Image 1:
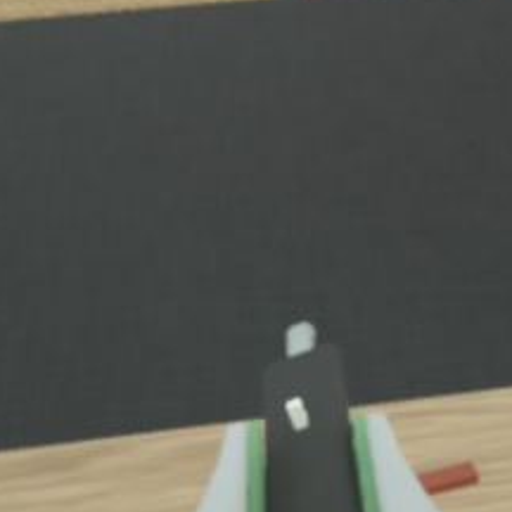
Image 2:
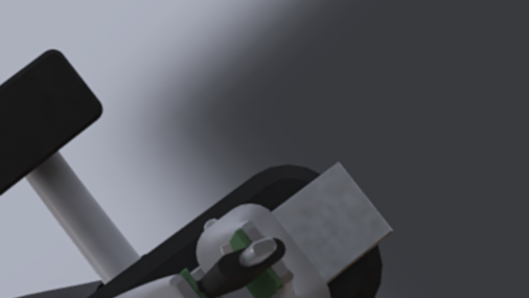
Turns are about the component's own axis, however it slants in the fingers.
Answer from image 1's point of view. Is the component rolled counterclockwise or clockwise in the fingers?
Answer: Counterclockwise
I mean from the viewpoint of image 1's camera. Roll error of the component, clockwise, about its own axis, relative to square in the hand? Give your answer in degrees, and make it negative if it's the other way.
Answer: -17
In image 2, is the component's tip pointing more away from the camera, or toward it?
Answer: Toward
